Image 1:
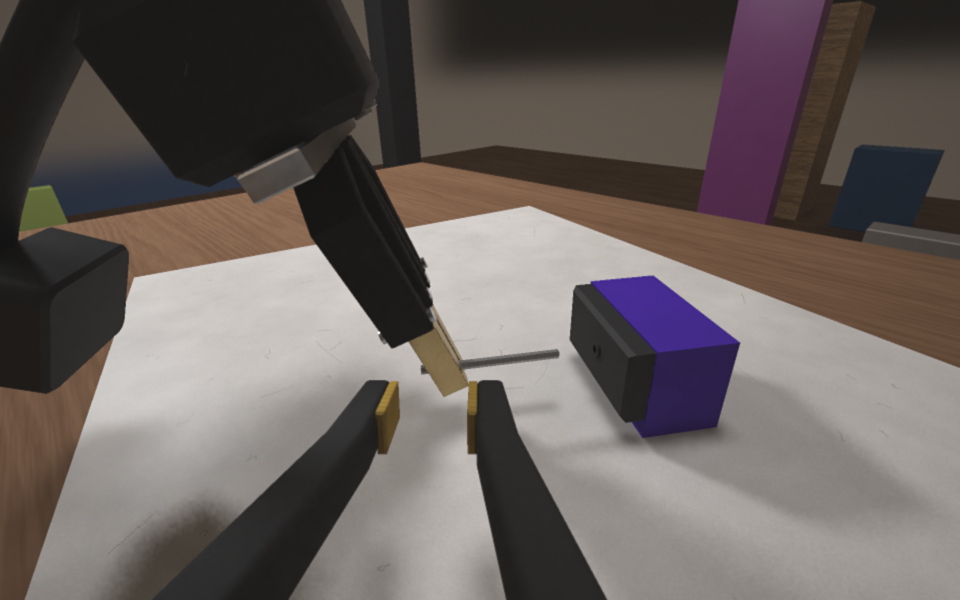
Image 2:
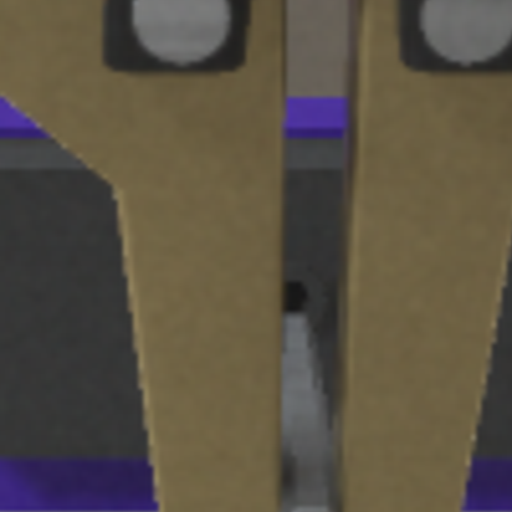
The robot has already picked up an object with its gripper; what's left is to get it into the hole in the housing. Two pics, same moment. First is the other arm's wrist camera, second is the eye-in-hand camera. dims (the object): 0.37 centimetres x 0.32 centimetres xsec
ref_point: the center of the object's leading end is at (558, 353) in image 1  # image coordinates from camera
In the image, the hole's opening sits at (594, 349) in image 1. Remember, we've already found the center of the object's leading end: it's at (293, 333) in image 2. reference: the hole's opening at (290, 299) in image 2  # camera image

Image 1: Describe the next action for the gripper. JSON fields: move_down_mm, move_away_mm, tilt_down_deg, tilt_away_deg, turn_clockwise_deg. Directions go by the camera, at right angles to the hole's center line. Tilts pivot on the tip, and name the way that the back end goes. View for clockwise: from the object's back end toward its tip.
{"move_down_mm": 0.0, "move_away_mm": 0.0, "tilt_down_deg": 0, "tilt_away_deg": 0, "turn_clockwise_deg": 0}
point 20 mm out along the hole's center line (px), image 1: (547, 354)
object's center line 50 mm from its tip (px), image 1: (433, 368)
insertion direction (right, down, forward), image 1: [0.99, -0.10, 0.14]
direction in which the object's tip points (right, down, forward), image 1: [0.99, -0.10, 0.14]
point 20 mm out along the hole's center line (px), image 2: (294, 345)
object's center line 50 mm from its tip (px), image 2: (310, 508)
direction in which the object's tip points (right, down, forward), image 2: [0.00, -0.38, 0.93]
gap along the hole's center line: 15 mm
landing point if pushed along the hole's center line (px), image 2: (290, 299)
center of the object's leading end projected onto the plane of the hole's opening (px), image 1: (594, 349)
